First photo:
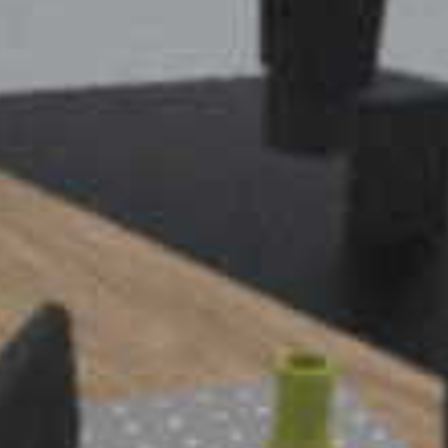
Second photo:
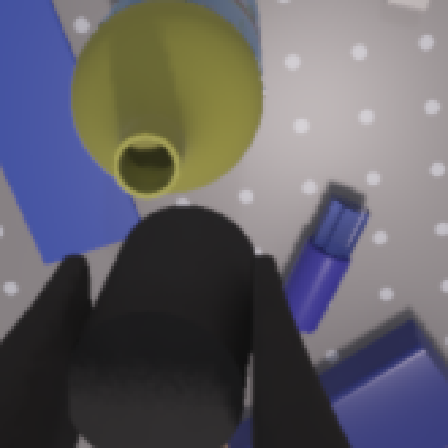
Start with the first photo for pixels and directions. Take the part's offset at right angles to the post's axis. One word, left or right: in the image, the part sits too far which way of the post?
left
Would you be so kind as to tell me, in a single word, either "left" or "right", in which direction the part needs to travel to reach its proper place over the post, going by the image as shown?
right
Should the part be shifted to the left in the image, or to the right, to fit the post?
It should be shifted to the right.
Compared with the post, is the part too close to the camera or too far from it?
Too far
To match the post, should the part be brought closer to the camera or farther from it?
Closer
